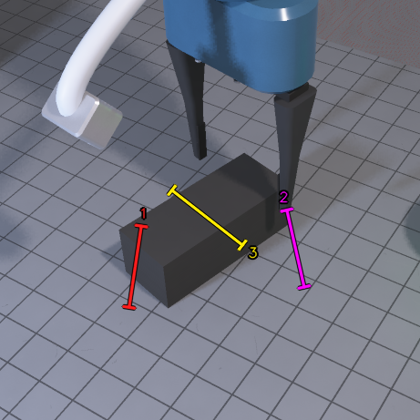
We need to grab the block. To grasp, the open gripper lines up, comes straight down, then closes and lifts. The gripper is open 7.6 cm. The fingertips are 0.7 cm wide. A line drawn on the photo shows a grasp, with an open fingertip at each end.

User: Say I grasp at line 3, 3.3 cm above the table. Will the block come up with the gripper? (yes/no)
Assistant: yes
